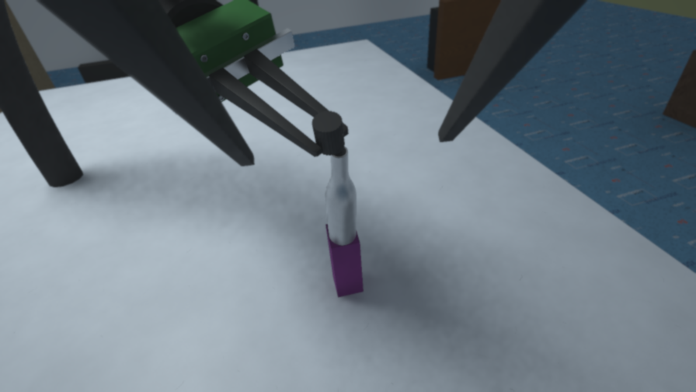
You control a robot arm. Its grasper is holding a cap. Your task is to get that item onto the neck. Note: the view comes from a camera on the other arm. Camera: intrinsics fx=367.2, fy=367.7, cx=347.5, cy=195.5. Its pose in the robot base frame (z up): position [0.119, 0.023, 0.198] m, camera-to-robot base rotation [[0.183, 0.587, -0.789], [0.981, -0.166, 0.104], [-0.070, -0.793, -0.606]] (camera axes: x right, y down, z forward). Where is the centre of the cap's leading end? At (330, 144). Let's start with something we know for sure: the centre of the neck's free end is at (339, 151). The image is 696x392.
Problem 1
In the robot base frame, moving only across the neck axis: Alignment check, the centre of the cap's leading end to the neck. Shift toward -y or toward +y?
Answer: +y

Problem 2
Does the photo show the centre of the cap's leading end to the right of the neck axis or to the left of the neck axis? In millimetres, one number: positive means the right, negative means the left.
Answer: -4.9

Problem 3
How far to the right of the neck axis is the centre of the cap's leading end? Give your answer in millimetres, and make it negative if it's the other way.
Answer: -4.9

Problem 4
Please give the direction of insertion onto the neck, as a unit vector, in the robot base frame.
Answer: [-0.26, -0.01, -0.96]

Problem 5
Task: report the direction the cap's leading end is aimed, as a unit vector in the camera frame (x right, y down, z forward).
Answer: [0.07, 0.58, 0.81]

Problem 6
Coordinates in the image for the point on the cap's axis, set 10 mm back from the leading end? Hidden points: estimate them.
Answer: (328, 133)

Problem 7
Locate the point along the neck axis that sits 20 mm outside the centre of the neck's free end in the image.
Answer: (338, 127)

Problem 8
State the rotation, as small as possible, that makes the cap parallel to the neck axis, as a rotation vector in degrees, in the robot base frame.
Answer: [-4, -2, 1]

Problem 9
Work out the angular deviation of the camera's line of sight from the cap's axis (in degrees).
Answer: 44

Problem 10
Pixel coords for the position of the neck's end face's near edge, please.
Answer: (339, 157)

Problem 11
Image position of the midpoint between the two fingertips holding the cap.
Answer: (332, 142)

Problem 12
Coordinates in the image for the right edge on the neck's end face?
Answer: (348, 150)

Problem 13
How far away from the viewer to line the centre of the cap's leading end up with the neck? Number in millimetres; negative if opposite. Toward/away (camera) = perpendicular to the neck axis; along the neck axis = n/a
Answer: 4.1

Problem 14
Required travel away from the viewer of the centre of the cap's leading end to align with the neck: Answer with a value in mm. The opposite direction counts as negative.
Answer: 4.1

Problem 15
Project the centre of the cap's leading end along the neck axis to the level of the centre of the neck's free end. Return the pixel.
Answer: (331, 156)

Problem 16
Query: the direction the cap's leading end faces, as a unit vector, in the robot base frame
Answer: [-0.29, 0.06, -0.95]
